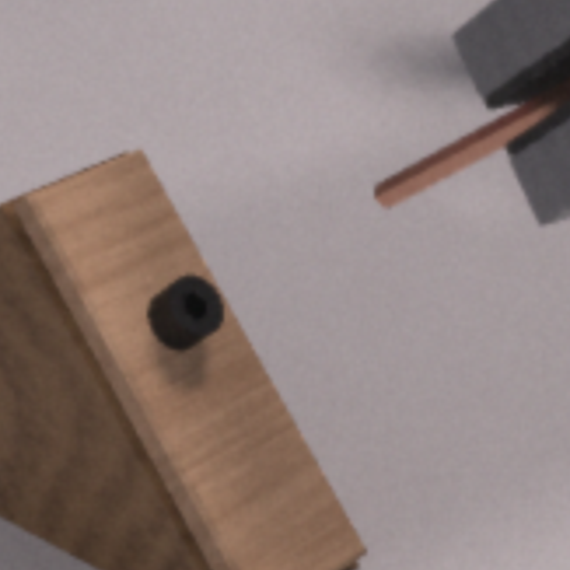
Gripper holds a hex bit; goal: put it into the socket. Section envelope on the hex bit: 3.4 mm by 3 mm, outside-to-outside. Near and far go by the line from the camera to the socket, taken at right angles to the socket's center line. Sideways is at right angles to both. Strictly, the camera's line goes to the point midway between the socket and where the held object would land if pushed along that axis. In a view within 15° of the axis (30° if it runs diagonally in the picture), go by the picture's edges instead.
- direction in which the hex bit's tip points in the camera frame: [-0.60, 0.40, 0.69]
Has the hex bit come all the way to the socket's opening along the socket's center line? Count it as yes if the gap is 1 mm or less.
no
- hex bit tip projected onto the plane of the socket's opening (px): (219, 309)
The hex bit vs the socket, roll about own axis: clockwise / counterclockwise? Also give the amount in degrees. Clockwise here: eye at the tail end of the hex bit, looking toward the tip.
Hard to tell from this view: somewhere between 14.0° clockwise and 24.0° counterclockwise. I'd look again from closer, or from another side.
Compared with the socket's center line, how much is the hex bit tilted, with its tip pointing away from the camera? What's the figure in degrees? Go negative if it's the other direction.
4.4
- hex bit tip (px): (384, 196)
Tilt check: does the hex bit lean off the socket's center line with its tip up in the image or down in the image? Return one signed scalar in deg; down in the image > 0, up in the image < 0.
-4.1
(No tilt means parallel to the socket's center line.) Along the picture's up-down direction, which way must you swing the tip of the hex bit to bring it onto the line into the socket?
Downward
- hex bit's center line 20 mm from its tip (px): (493, 137)
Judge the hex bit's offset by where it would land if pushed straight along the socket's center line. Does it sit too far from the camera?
Yes.
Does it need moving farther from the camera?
No.
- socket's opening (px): (197, 304)
